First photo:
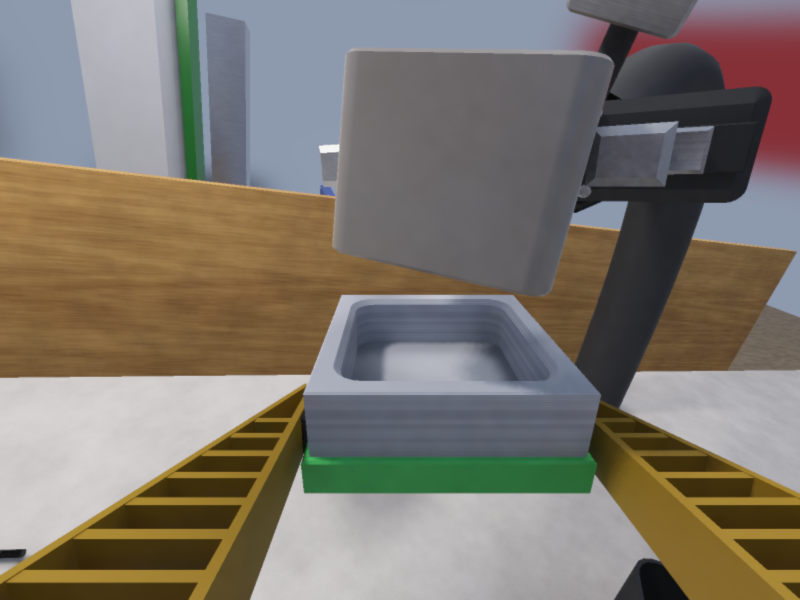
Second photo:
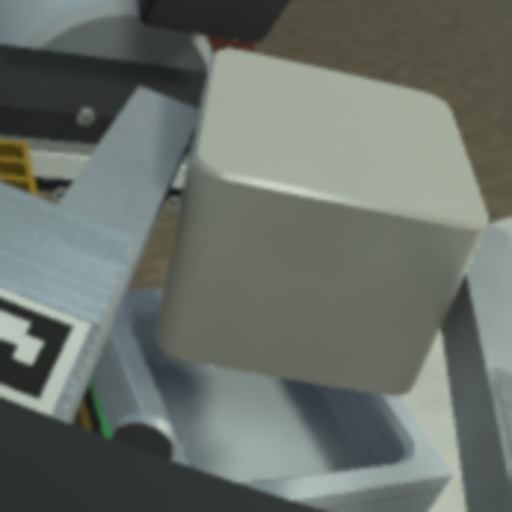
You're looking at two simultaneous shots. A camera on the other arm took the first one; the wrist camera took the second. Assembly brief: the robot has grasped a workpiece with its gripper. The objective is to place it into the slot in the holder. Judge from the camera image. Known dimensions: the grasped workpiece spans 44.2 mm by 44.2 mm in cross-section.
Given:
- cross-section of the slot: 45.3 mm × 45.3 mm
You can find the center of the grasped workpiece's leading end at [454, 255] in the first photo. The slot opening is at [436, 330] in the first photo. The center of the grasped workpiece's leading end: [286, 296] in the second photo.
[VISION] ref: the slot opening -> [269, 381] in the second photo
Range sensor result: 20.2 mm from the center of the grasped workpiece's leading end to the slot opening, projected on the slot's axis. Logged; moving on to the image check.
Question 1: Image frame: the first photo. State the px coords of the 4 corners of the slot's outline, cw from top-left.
[357, 300], [501, 300], [559, 377], [336, 377]
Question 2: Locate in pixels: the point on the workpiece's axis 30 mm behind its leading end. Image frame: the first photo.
[480, 114]
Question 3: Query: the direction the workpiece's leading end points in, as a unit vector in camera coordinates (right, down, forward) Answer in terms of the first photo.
[-0.12, 0.93, 0.34]
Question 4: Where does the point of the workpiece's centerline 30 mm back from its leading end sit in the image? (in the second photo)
[330, 156]
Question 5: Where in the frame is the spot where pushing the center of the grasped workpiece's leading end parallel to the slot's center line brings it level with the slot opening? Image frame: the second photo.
[251, 377]
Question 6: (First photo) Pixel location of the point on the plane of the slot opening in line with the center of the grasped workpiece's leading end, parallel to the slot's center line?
[450, 333]
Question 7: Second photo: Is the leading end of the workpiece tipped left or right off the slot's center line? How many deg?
right, 5 deg
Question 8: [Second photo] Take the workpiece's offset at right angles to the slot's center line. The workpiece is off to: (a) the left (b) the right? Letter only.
a
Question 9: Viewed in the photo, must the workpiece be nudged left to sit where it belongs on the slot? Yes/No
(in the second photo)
No
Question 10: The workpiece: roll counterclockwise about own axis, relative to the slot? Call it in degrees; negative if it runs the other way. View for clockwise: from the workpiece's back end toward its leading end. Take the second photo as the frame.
-24
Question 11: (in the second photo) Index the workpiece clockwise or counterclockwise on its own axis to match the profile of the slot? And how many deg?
counterclockwise, 24 deg
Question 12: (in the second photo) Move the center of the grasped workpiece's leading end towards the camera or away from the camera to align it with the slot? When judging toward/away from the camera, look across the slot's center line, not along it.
away
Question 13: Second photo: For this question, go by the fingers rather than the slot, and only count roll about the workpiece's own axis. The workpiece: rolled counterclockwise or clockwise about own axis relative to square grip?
counterclockwise
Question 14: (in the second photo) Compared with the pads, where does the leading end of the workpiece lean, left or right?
right
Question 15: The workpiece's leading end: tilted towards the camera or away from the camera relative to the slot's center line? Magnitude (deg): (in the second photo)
away, 5 deg
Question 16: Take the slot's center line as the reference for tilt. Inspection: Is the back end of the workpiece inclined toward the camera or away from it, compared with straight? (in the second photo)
The back end is inclined 5° toward the camera.
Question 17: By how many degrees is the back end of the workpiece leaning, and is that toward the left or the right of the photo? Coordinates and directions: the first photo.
7°, toward the right.
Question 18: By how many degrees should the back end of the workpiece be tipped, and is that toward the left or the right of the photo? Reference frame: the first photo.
7°, toward the left.
